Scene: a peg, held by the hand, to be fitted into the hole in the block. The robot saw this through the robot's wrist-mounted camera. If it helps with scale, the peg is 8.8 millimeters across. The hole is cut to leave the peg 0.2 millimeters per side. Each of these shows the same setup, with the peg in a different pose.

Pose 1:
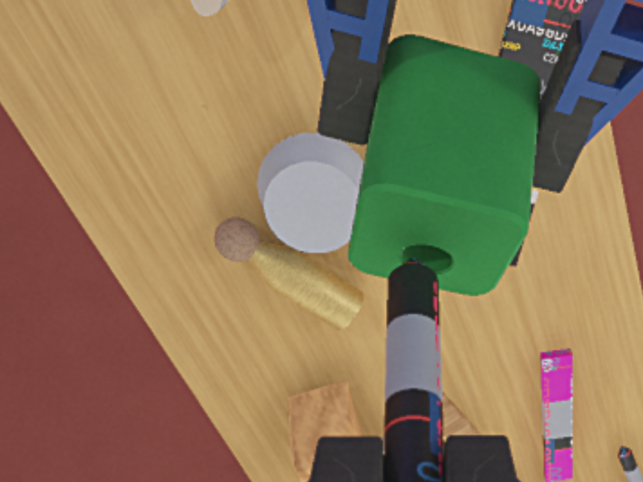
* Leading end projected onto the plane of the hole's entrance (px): [414, 254]

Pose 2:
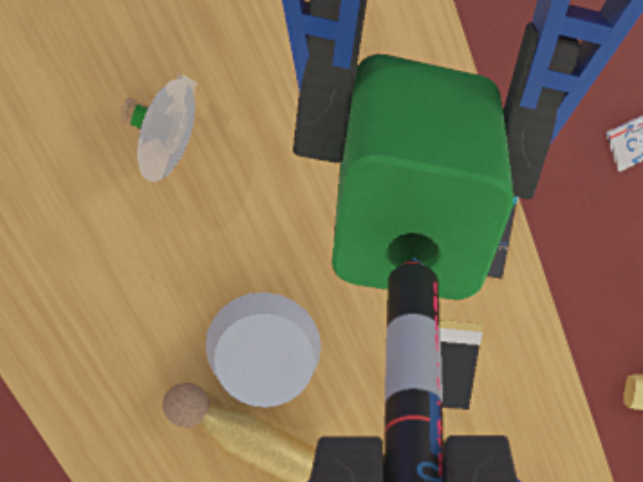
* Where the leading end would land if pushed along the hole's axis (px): [413, 255]

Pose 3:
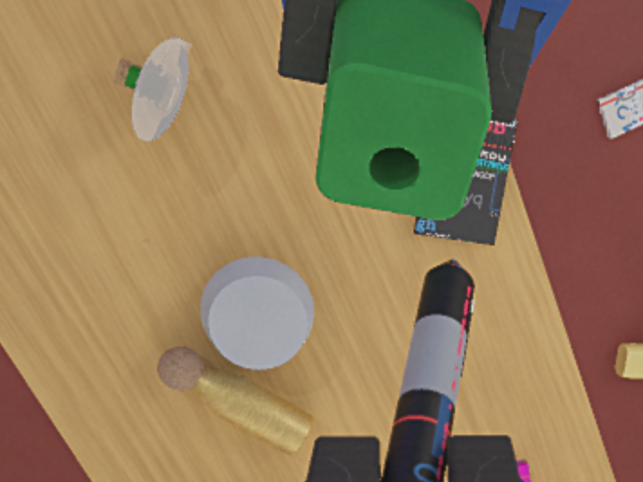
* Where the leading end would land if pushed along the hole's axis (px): [449, 200]

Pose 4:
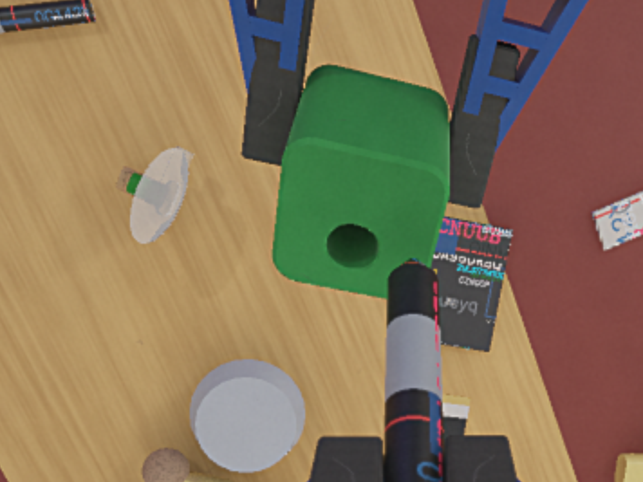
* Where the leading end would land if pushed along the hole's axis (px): [413, 252]

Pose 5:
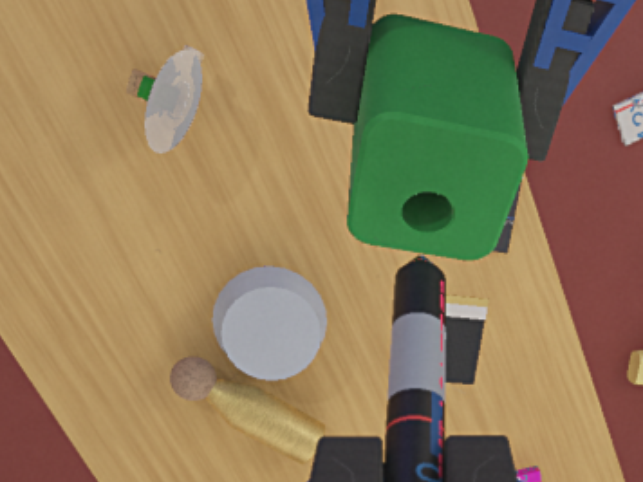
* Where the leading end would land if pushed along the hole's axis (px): [420, 226]

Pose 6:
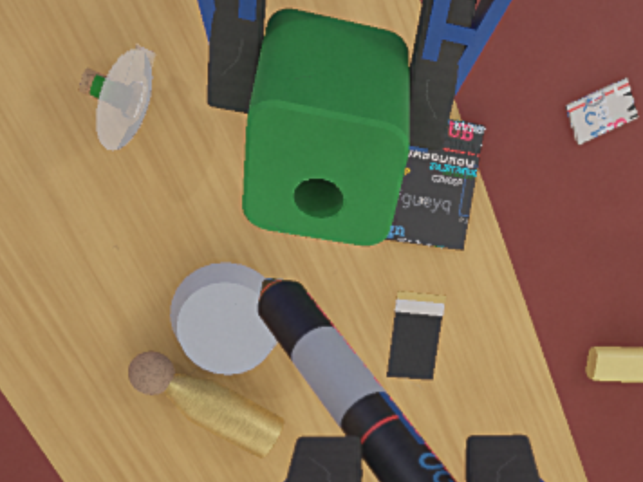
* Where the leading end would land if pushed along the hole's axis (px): [280, 195]

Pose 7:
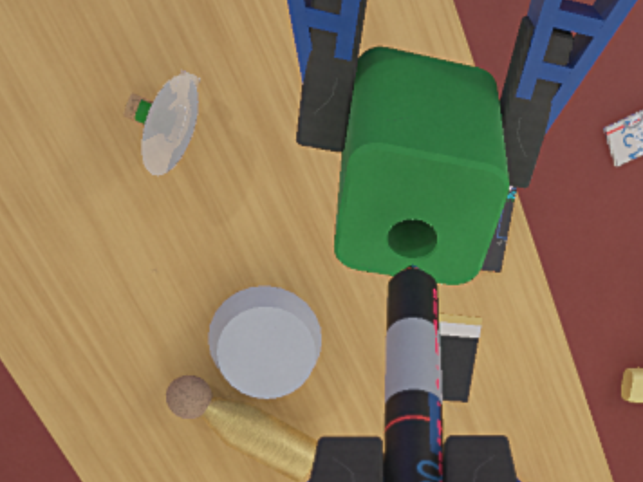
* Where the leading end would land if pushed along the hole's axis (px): [412, 240]

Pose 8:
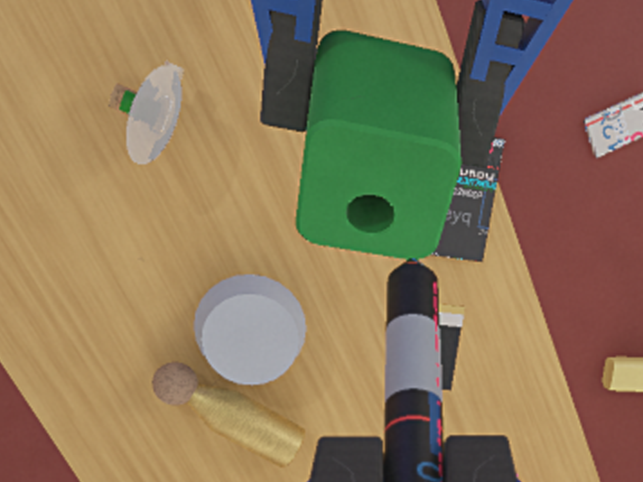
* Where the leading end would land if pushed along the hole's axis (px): [412, 201]
